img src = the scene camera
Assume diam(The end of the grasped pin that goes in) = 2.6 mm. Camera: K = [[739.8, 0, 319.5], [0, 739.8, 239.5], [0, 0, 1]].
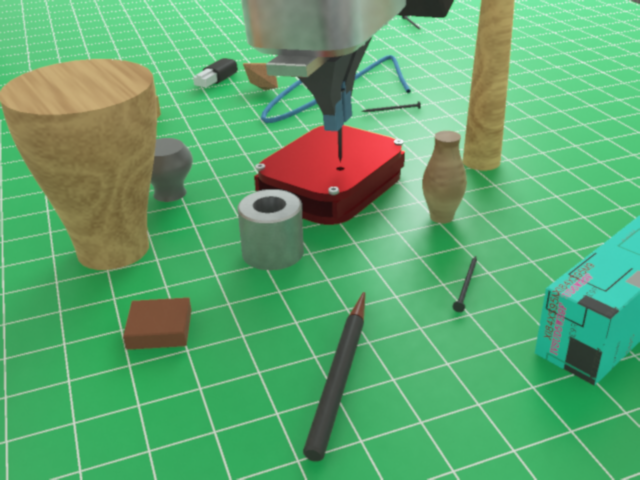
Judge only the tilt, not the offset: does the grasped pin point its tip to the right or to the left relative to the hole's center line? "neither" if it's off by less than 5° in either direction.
neither

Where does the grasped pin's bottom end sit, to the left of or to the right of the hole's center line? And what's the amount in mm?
0 mm
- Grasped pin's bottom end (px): [340, 162]
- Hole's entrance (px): [340, 168]
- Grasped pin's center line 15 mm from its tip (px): [340, 138]
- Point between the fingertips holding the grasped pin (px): [338, 123]
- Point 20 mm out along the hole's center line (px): [339, 136]
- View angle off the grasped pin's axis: 63°

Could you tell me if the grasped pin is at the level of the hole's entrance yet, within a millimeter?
No
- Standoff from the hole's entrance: 4 mm
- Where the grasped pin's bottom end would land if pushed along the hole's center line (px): [340, 168]
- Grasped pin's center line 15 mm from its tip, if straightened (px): [340, 138]
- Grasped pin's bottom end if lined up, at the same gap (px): [340, 162]
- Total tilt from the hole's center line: 0°
